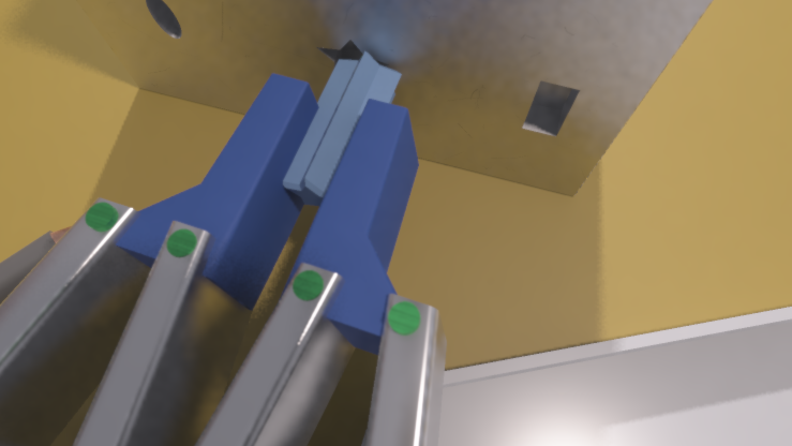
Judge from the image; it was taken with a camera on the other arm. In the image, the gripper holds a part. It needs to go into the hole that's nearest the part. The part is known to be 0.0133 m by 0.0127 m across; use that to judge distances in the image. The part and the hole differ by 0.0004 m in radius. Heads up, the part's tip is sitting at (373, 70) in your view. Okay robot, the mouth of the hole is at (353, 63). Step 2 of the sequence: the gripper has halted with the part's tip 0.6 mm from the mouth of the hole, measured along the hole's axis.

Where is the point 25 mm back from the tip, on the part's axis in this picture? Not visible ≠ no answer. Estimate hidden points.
(323, 178)

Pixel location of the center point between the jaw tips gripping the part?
(349, 122)

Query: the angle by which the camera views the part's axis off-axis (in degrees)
59.7°

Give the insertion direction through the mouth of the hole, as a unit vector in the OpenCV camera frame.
[0.24, -0.89, 0.39]

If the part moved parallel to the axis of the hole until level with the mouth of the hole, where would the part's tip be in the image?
(374, 67)

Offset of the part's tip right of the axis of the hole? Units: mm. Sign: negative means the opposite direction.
+4.1

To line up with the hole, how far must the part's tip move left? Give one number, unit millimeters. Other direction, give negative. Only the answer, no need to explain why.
+4.1

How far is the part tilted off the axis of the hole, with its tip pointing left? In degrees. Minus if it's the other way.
-5.1

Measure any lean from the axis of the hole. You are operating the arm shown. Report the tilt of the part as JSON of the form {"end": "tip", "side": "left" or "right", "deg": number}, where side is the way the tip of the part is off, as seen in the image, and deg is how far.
{"end": "tip", "side": "right", "deg": 5.1}

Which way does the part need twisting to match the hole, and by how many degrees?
Clockwise, 8.8°

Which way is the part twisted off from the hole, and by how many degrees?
Counterclockwise, 8.8°
